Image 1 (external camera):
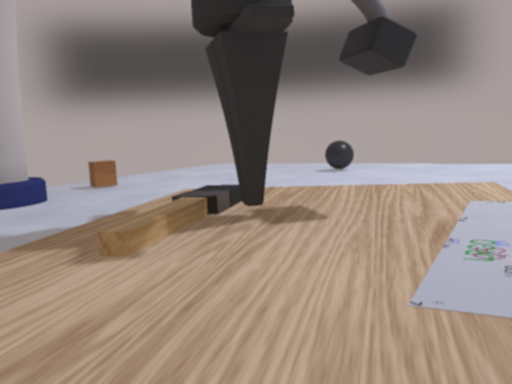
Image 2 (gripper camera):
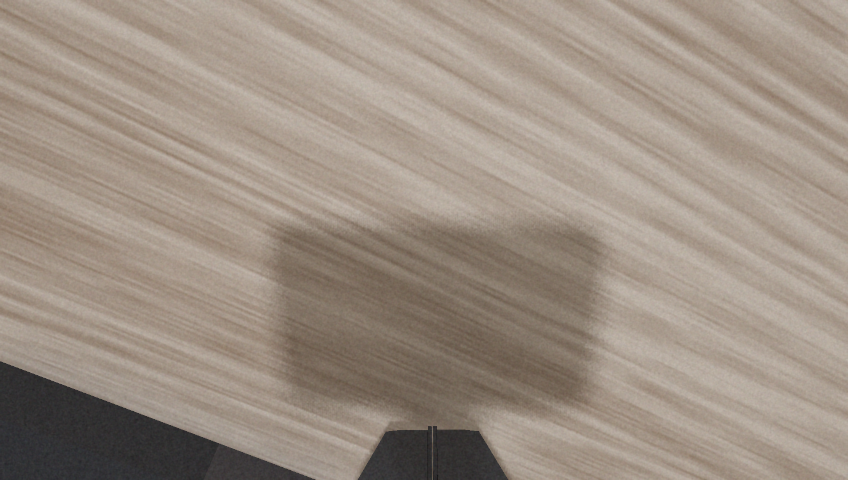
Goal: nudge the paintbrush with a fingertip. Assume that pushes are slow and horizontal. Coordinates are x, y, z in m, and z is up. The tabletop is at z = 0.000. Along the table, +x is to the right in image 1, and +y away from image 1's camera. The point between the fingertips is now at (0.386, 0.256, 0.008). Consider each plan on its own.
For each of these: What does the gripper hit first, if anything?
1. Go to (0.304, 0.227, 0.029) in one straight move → Nothing
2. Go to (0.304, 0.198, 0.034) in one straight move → Nothing
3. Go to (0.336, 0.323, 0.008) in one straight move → The paintbrush
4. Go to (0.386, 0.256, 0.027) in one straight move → Nothing
